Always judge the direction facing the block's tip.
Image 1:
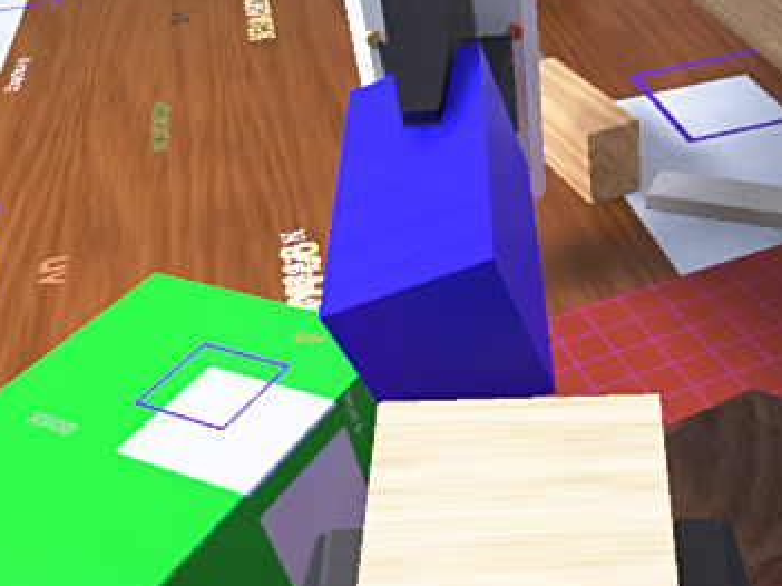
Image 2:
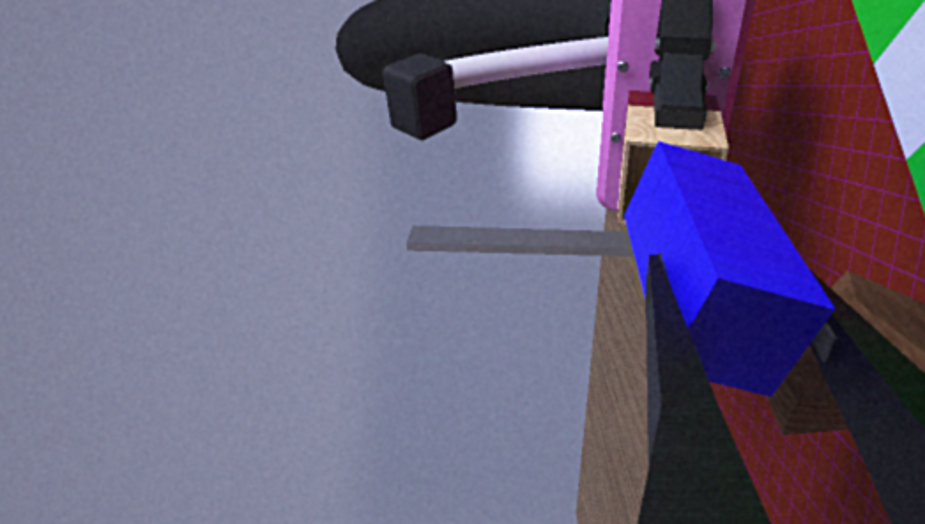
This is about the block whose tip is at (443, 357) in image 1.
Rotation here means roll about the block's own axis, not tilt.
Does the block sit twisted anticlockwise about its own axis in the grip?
yes
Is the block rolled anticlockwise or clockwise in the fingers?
anticlockwise
